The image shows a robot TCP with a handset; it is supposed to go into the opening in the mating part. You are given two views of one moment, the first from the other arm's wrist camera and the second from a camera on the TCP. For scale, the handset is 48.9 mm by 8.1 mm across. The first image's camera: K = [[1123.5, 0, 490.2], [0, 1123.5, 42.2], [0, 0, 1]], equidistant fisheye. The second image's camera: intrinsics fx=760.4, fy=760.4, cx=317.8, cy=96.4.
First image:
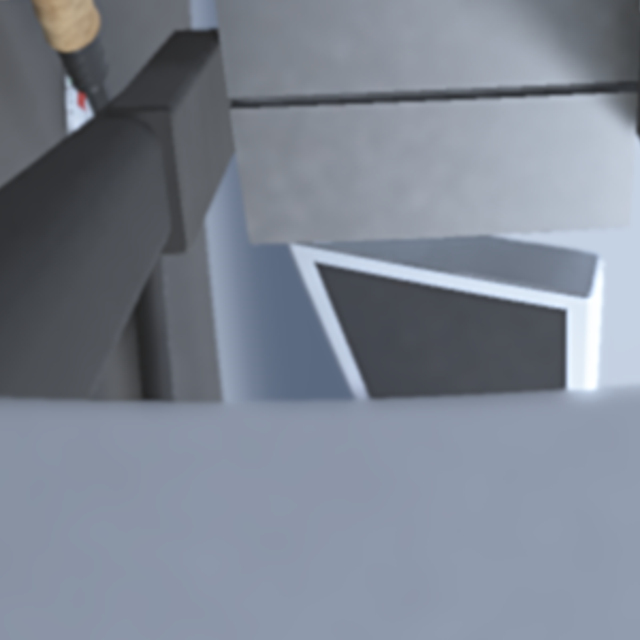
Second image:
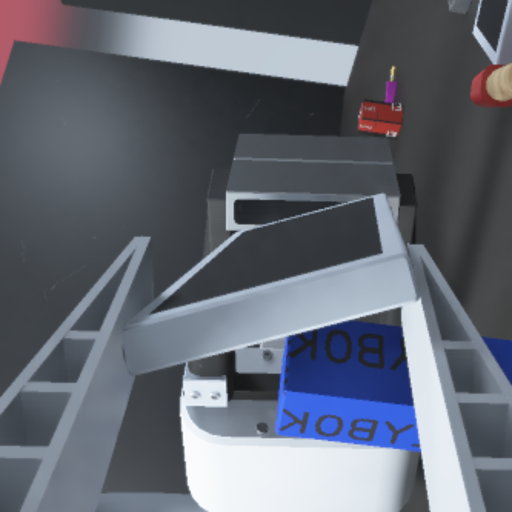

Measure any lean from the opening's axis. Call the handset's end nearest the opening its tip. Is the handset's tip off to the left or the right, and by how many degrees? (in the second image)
The right, 4°
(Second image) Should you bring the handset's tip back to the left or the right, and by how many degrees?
The left, 4°
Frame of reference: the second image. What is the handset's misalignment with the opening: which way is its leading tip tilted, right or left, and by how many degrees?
Right, 4 degrees
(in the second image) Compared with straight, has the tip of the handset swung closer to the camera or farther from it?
farther
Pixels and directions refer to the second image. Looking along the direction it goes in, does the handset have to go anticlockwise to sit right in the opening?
No
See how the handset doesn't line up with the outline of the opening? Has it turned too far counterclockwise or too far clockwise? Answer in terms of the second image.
counterclockwise
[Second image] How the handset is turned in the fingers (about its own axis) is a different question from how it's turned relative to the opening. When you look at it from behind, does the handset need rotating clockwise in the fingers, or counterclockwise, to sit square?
clockwise
